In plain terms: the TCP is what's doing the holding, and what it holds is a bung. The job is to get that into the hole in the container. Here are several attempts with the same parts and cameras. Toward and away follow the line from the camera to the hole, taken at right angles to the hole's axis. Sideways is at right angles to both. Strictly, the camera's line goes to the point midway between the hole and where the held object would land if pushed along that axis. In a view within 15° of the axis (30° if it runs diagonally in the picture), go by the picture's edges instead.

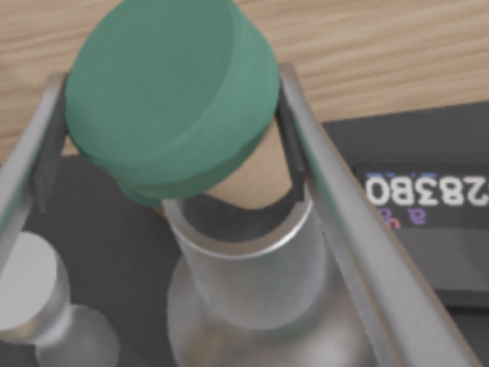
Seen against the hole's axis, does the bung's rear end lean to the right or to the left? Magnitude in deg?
left, 21°
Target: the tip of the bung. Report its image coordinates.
(257,160)
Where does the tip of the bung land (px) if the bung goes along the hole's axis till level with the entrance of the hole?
(259,171)
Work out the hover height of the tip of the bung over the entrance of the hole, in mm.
5.1 mm

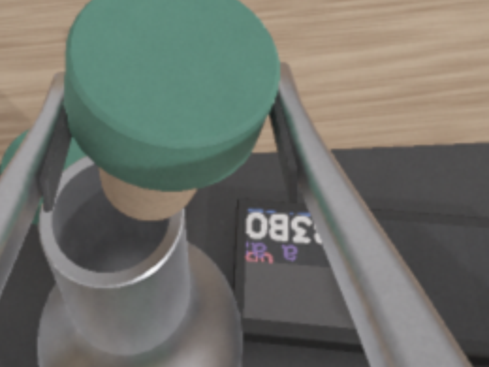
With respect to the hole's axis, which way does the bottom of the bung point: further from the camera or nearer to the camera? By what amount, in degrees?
further, 3°
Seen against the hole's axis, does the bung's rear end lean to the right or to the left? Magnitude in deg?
right, 10°
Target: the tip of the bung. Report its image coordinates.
(148,174)
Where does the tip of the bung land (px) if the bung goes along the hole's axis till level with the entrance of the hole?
(153,210)
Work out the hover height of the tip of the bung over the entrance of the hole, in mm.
17.3 mm

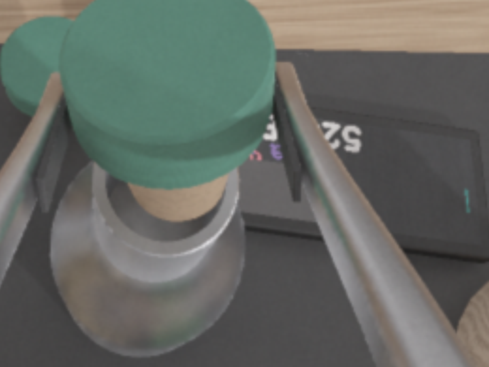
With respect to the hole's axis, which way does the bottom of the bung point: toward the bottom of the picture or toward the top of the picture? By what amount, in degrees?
down, 15°
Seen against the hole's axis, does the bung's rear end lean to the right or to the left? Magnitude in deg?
left, 7°
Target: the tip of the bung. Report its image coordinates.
(178,175)
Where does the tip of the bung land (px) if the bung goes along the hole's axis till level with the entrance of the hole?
(174,185)
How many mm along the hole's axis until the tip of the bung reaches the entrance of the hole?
Unclear from nearly end-on: about 1 to 19 mm. A side view would help.

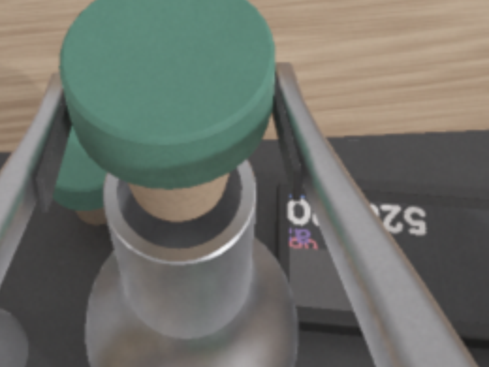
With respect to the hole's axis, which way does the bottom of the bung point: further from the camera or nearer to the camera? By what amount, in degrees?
0°
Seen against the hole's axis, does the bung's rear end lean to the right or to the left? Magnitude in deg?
0°
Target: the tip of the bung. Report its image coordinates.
(178,175)
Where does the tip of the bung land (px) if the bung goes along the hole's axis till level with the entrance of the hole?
(179,187)
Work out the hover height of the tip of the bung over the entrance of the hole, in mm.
5.4 mm

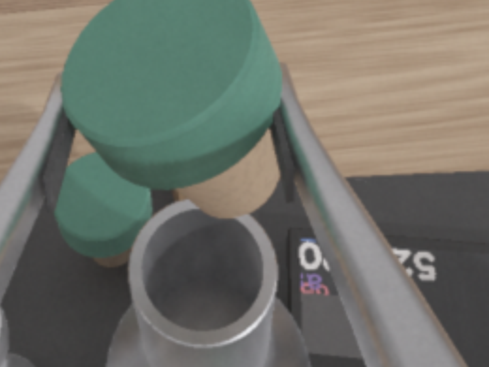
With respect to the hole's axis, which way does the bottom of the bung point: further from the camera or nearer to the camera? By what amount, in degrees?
nearer, 1°
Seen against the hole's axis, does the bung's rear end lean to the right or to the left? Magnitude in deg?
left, 19°
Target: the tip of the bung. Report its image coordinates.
(232,171)
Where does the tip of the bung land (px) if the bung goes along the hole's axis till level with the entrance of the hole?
(232,224)
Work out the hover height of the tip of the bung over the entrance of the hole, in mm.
25.7 mm

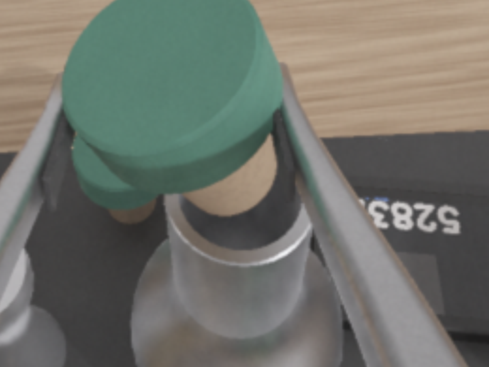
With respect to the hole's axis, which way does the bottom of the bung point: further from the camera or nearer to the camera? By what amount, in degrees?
further, 3°
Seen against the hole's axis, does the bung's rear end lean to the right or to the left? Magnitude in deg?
left, 17°
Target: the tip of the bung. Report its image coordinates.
(229,168)
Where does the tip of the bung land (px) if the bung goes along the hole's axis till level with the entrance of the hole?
(228,186)
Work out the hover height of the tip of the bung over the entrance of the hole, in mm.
8.3 mm

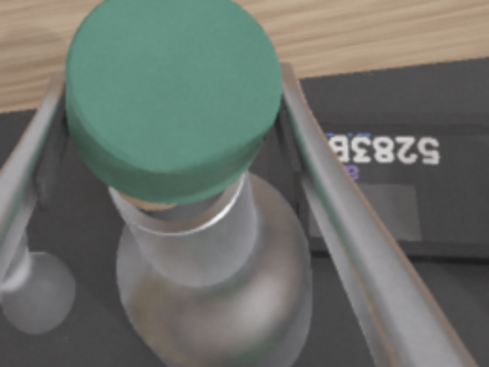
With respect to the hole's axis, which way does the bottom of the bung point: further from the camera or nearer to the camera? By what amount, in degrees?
further, 7°
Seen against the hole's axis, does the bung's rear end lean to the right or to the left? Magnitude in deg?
right, 14°
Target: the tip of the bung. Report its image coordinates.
(153,163)
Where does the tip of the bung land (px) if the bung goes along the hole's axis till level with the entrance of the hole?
(163,186)
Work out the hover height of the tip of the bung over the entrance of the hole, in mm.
14.3 mm

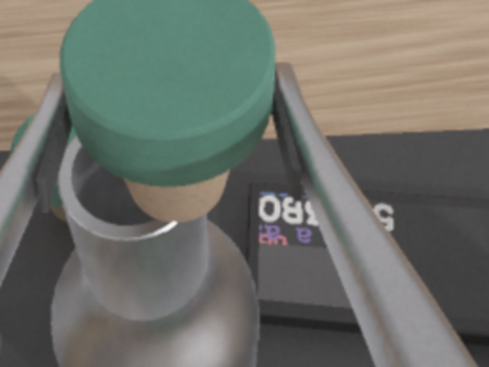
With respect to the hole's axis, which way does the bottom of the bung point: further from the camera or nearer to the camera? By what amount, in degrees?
0°
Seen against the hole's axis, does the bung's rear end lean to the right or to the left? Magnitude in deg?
0°
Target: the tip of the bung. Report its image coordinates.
(176,177)
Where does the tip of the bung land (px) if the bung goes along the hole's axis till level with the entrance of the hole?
(178,193)
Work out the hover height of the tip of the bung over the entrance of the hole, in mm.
7.5 mm
